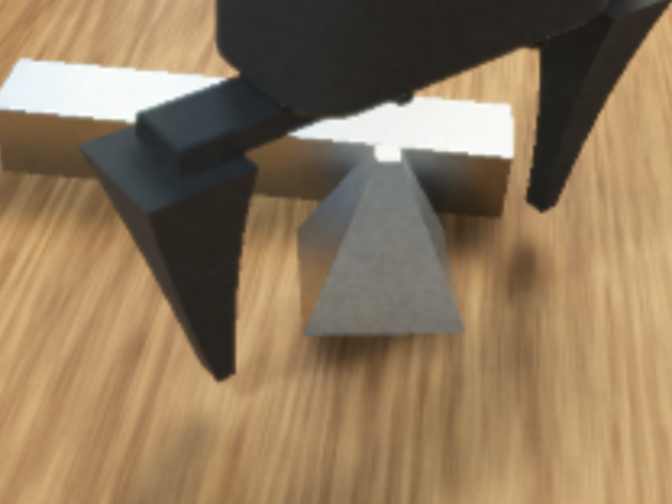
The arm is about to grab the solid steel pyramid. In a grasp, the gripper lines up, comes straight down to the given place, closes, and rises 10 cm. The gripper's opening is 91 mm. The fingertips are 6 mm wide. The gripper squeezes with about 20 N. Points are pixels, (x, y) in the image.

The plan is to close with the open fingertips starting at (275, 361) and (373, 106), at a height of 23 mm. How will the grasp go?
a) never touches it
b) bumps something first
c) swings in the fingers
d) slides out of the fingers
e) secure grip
d
